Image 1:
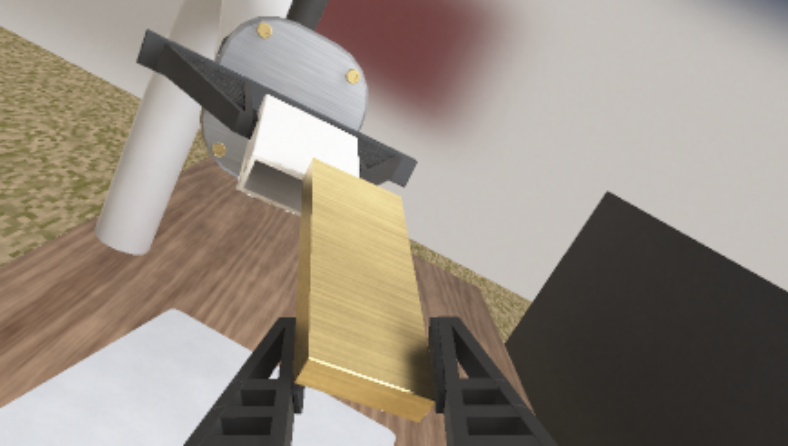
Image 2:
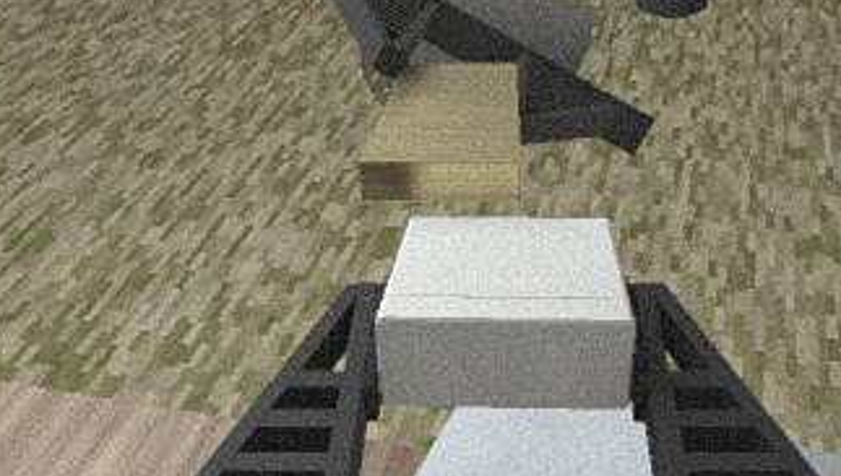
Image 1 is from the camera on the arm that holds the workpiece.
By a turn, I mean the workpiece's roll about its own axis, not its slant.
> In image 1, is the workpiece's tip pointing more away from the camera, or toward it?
away

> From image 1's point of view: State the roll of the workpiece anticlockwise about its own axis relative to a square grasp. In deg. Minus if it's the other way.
-28

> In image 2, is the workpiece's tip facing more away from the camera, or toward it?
toward

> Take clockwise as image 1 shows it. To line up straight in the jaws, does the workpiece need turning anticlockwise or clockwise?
anticlockwise

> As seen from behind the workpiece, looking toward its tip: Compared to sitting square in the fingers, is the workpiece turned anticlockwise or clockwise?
clockwise
